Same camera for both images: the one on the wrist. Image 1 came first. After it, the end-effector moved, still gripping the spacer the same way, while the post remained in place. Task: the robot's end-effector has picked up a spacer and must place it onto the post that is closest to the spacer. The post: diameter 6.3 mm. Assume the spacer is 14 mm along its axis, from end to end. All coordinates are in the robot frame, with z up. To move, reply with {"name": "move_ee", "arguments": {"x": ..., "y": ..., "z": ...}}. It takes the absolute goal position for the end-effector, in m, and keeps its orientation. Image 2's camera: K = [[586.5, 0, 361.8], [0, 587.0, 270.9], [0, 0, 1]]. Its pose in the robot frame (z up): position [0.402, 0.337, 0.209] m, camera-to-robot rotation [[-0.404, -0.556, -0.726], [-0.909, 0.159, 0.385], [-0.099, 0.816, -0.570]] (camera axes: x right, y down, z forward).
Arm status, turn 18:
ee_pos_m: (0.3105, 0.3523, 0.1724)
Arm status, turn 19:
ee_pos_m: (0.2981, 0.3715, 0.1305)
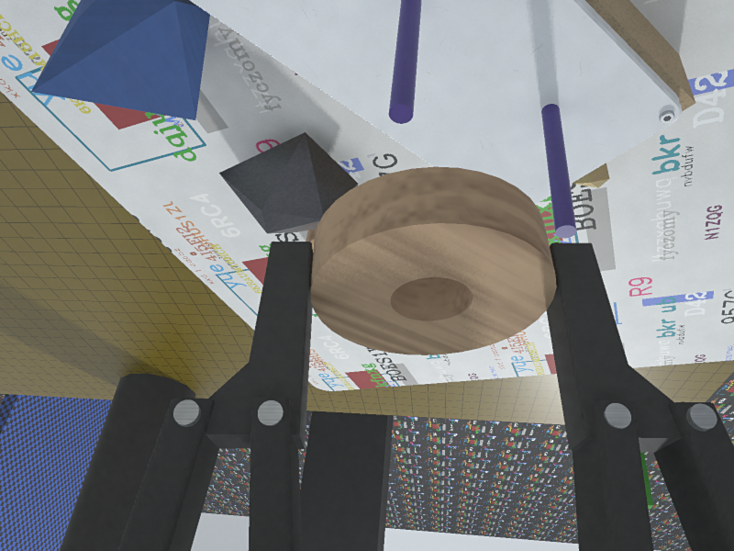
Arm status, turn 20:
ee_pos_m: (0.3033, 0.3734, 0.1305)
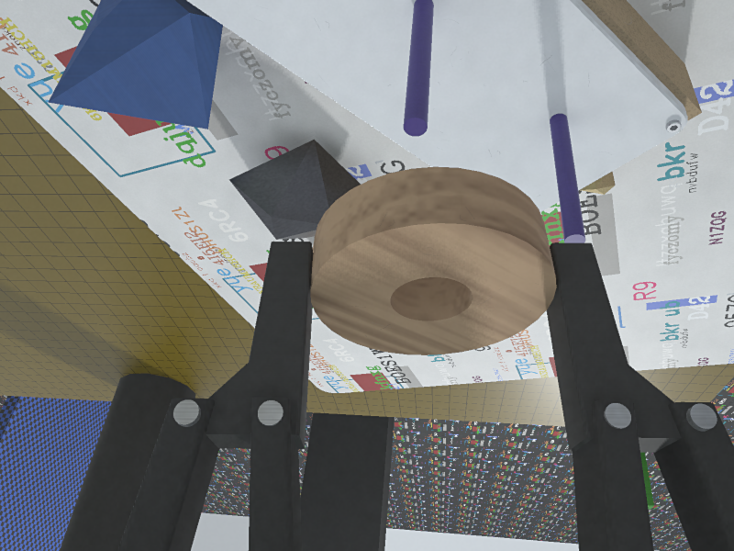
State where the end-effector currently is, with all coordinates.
(0.3033, 0.3734, 0.1305)
